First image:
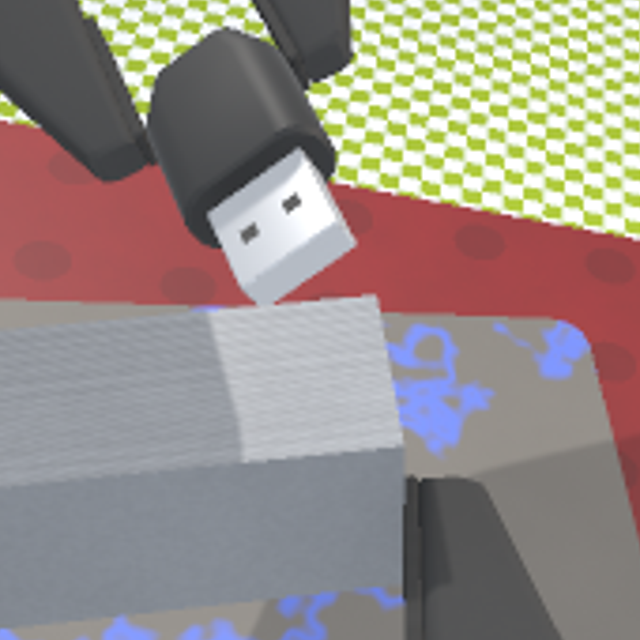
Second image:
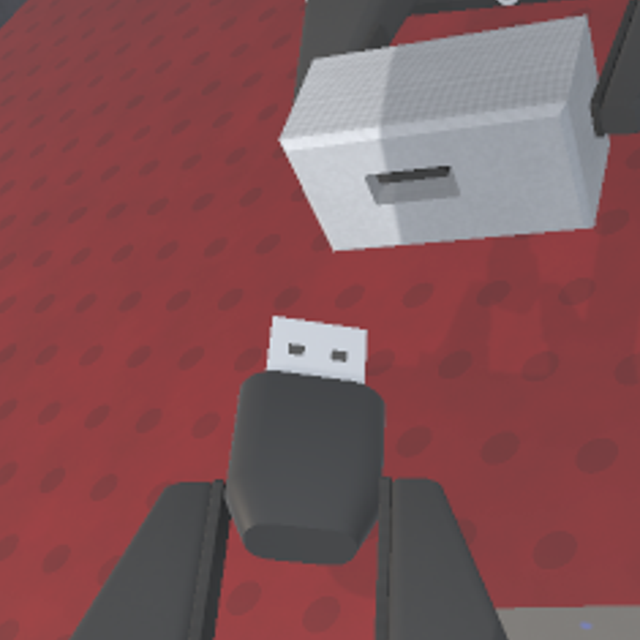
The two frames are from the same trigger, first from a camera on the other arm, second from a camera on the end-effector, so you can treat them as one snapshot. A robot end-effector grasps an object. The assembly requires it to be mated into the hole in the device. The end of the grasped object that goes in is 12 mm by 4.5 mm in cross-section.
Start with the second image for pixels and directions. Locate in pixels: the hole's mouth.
(412, 186)
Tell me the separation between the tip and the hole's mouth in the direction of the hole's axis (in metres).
0.0195
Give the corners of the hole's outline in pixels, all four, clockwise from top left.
(363, 175), (451, 165), (461, 196), (376, 205)
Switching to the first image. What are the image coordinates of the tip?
(299, 267)
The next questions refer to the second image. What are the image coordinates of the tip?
(319, 334)
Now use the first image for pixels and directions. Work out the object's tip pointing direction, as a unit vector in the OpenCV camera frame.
[0.36, 0.78, -0.51]
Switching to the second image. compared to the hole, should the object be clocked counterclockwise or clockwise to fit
counterclockwise
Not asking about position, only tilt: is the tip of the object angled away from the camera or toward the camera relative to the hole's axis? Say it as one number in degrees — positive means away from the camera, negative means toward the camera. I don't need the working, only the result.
9
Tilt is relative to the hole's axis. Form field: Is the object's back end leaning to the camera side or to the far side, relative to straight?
The back end leans 9° to the camera side.
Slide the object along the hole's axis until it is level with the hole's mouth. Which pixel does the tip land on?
(355, 230)
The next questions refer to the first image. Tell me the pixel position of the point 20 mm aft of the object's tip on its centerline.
(240, 145)
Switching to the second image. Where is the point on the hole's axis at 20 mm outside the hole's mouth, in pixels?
(376, 297)
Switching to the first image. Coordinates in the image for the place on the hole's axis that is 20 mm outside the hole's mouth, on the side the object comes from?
(185, 225)
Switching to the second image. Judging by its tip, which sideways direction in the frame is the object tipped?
Left
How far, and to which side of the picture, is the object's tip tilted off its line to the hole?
10° to the left
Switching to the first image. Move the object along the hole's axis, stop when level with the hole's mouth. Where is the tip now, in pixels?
(319, 409)
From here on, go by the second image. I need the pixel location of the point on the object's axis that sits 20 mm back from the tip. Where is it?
(308, 451)
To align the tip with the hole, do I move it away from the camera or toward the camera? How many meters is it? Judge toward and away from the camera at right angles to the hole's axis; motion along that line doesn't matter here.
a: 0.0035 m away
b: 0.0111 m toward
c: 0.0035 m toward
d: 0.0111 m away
b
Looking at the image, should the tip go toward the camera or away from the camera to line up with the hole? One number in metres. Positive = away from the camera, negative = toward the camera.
-0.0111
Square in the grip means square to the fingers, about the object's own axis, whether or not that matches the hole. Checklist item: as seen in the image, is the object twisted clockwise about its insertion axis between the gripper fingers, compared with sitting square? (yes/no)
Yes
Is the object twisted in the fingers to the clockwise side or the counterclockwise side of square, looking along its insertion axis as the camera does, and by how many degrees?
the clockwise side, 12 degrees
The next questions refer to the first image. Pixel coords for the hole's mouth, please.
(196, 374)
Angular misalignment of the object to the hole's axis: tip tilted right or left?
right
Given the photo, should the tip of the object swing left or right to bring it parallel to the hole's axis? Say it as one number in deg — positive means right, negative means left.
-13
